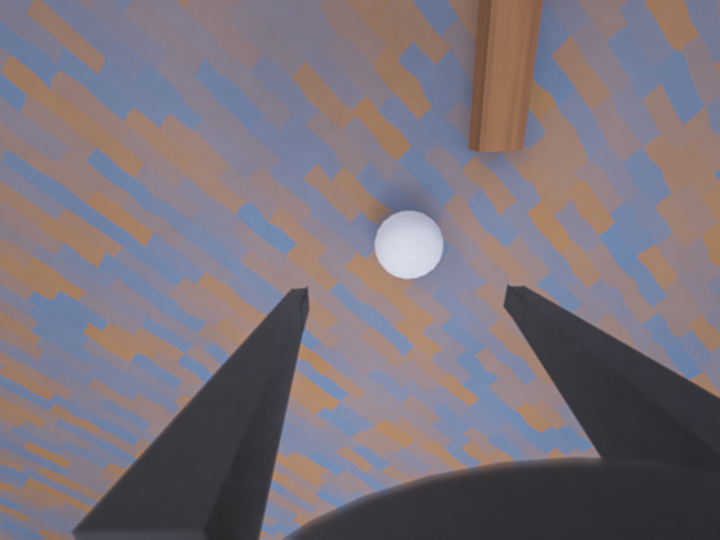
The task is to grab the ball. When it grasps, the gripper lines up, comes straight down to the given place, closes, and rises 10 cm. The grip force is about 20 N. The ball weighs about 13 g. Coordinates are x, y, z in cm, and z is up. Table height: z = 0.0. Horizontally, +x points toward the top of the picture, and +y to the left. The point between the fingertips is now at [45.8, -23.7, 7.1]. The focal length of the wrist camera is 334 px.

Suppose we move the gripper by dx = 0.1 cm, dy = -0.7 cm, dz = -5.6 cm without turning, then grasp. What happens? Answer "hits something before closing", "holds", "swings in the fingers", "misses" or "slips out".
holds

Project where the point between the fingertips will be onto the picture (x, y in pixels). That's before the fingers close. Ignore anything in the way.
[405, 243]

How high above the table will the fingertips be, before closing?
1.5 cm

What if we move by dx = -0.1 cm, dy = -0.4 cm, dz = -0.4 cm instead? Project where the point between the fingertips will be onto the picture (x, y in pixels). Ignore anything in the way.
[416, 294]

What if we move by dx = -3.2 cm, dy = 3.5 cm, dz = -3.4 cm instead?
[325, 320]

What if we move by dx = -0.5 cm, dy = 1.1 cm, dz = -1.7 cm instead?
[373, 287]

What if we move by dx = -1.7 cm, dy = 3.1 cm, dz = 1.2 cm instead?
[321, 355]

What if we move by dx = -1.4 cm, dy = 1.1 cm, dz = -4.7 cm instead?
[370, 275]

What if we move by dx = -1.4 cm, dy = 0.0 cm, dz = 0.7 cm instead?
[407, 339]

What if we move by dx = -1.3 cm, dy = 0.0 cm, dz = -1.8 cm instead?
[399, 304]
